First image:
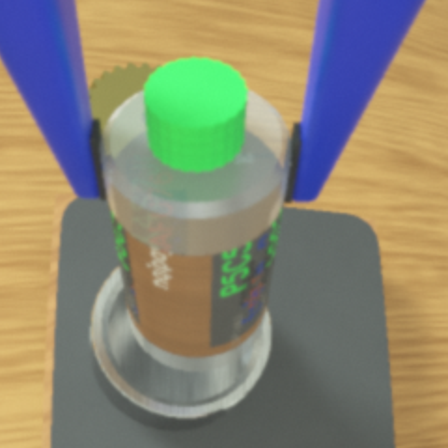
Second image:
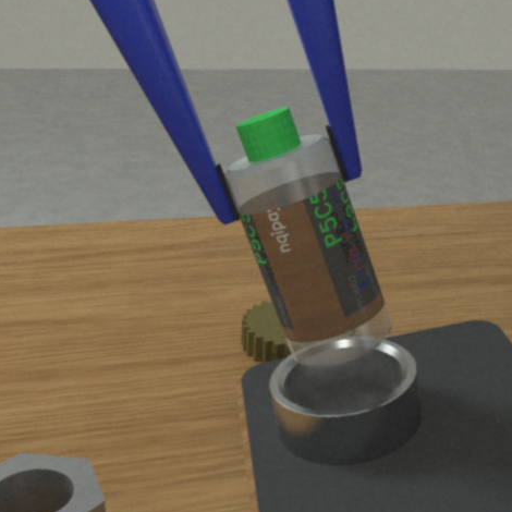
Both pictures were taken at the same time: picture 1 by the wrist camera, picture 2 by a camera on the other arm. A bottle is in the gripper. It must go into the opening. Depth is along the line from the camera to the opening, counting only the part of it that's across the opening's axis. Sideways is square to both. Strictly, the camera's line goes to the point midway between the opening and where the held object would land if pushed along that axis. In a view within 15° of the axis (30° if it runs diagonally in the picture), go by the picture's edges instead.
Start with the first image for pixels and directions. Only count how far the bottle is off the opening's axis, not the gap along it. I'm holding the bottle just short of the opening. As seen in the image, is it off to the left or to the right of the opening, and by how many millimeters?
To the right, 1.8 mm
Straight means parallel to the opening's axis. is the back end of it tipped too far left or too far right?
left
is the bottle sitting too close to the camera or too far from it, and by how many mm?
too far from the camera, 1.0 mm
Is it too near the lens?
No
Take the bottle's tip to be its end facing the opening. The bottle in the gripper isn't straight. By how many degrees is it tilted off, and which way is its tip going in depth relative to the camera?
4°, tip toward the camera
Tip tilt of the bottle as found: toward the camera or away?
As found, the tip is tilted 4° toward the camera.
